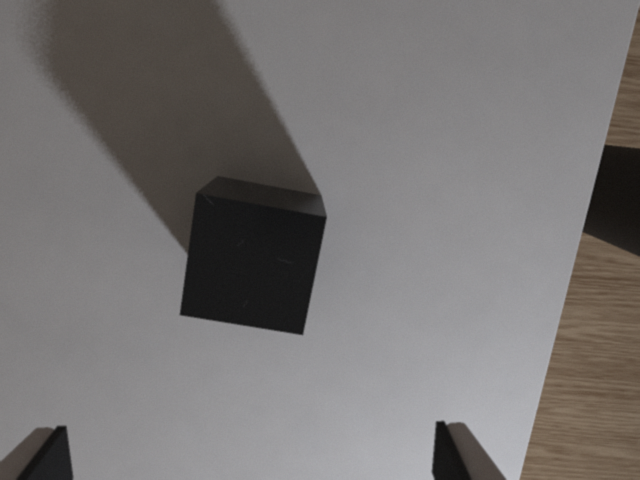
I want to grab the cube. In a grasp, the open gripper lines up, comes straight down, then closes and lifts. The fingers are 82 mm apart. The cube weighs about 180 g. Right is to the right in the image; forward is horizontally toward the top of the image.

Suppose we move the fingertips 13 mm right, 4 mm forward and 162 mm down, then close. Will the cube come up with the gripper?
No.

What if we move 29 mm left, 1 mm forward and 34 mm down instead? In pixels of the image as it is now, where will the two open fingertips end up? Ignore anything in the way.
(21, 371) and (304, 369)

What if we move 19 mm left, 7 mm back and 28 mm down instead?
(49, 409) and (340, 406)

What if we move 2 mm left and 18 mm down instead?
(93, 404) and (406, 401)

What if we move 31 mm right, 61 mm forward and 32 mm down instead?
(217, 160) and (530, 163)

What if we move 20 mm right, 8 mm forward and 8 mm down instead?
(166, 396) and (505, 392)

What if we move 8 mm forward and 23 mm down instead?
(106, 366) and (412, 364)

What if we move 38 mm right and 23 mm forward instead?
(238, 356) and (609, 354)

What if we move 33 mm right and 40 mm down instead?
(239, 360) and (502, 358)
